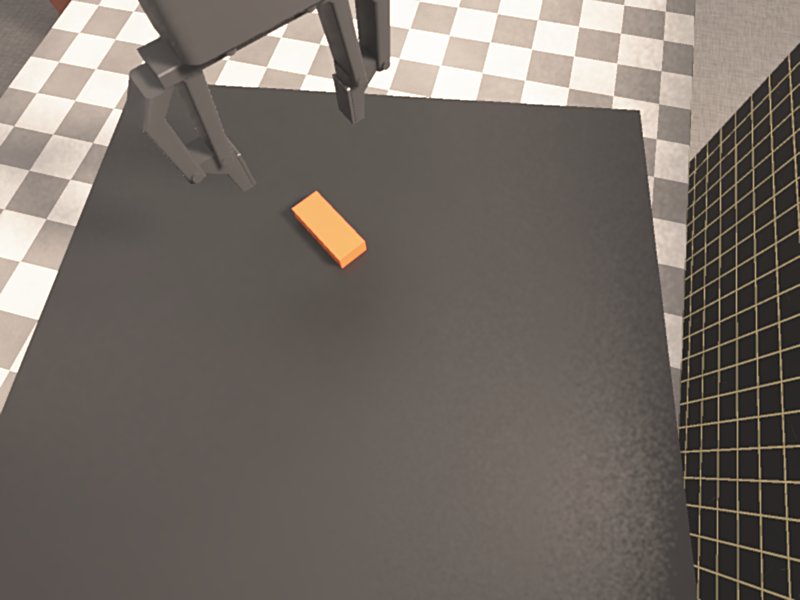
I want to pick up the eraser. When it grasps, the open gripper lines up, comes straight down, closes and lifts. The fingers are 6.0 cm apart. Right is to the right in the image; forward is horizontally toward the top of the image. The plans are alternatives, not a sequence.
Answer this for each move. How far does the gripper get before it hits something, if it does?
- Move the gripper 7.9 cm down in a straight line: All the way
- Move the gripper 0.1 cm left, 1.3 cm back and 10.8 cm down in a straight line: About 10.3 cm
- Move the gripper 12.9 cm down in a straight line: About 10.3 cm
